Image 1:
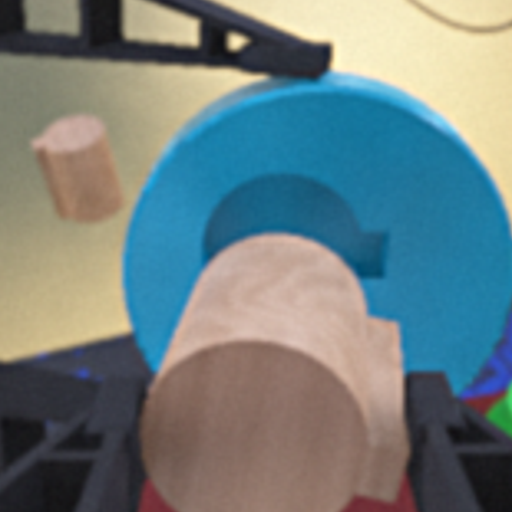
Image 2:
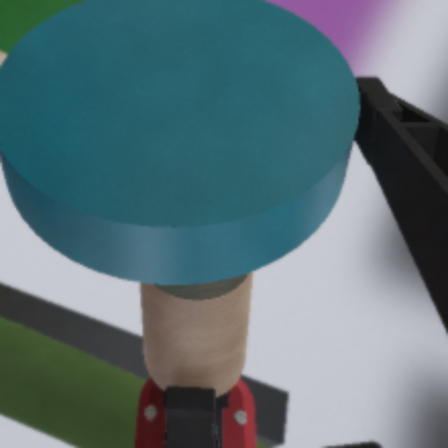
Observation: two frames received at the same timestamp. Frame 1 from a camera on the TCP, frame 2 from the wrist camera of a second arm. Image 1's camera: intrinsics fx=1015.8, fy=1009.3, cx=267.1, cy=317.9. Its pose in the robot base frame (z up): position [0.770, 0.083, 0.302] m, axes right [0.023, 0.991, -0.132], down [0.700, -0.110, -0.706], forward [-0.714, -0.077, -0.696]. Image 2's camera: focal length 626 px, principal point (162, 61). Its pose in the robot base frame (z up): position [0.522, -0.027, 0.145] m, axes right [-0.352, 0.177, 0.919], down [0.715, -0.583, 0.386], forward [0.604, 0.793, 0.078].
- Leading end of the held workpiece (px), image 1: (278, 318)
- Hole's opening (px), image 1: (282, 251)
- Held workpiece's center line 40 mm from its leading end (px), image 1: (255, 432)
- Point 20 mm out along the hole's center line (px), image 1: (284, 288)
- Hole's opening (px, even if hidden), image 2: (203, 162)
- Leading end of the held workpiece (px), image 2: (195, 249)
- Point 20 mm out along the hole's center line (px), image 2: (201, 218)
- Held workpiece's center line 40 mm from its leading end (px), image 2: (194, 343)
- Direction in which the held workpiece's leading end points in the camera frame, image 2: [-0.02, -0.84, -0.54]
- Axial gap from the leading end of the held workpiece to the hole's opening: 30.8 mm
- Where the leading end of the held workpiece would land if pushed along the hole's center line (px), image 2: (197, 165)
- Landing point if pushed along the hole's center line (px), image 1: (276, 258)

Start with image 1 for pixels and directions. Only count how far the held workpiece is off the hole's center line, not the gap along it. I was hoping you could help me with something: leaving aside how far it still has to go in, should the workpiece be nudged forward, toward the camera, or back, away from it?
forward

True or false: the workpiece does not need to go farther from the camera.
True

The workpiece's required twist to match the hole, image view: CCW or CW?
CCW

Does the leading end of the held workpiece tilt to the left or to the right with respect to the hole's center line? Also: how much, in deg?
Right, 5 degrees
